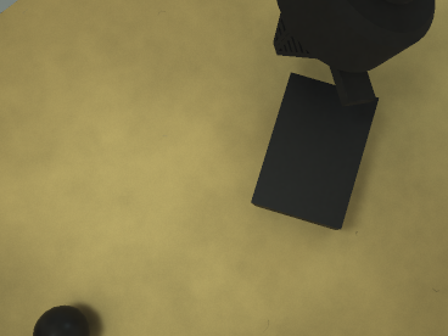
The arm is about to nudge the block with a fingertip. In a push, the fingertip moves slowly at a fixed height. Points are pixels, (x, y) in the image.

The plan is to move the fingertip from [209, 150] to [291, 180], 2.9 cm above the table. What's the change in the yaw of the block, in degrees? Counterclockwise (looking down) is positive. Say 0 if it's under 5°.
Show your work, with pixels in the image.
In the image, it goes mostly right.
The center of mass is at [313, 154].
The push's line passes below the center of mass.
Pushing right, below the center of mass, turns it counterclockwise.
Answer: 37
